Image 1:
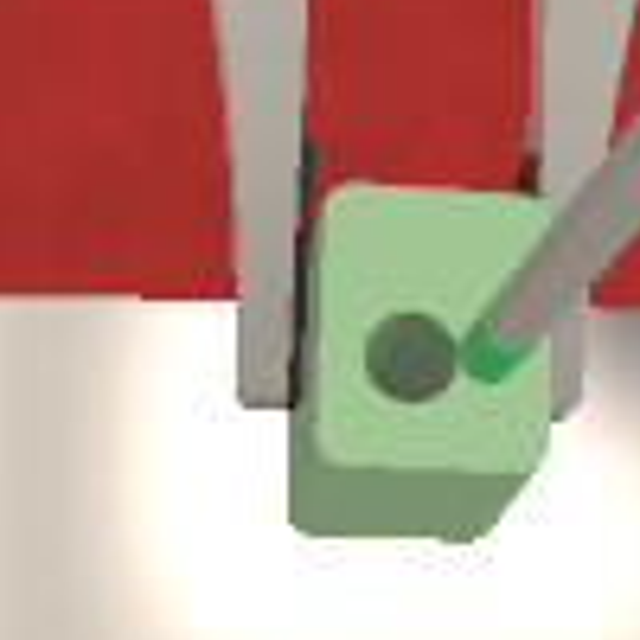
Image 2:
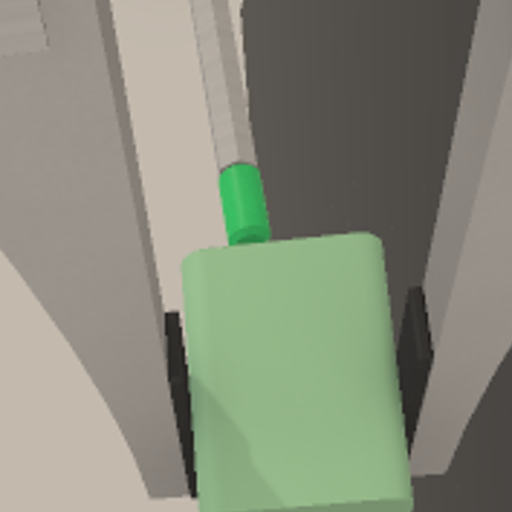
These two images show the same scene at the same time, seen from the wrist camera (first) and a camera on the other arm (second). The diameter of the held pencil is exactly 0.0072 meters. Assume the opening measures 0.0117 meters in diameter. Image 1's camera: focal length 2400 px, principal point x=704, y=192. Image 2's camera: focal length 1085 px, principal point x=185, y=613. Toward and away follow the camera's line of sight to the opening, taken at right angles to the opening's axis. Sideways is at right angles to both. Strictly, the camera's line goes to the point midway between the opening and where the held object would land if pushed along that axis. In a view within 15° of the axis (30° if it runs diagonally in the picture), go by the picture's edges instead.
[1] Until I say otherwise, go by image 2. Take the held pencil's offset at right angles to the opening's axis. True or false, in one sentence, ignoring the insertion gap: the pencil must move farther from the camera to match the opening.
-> False, it must not move farther from the camera.

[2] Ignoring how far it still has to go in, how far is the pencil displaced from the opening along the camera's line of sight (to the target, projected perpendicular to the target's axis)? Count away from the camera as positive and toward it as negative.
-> +4 mm

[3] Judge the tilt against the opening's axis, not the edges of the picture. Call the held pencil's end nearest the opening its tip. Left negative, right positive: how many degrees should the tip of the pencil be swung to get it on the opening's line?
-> -4°

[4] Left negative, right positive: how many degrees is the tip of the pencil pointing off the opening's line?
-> 4°

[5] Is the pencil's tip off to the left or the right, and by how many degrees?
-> The right, 4°

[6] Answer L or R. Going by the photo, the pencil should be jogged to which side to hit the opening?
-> R

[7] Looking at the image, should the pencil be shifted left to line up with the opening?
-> No

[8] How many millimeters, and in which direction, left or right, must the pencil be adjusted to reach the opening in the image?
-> 7 mm, right
